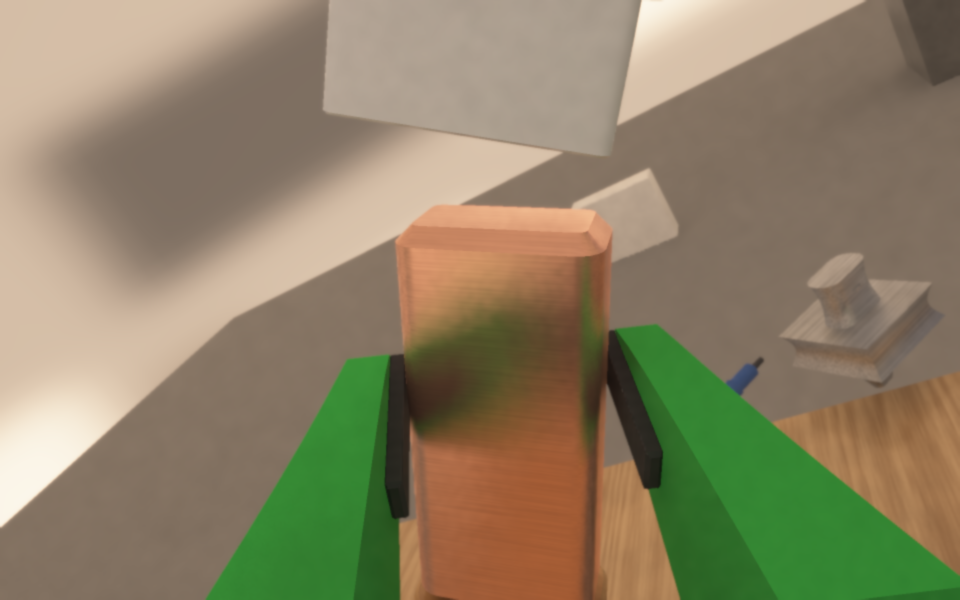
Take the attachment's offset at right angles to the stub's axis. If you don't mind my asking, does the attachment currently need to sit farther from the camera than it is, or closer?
closer
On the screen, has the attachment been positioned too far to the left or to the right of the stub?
It has been positioned too far to the left.
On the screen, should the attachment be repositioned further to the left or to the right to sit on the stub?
It should be repositioned further to the right.
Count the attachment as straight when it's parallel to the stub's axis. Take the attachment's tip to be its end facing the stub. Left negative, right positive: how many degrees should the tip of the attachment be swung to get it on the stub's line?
10°
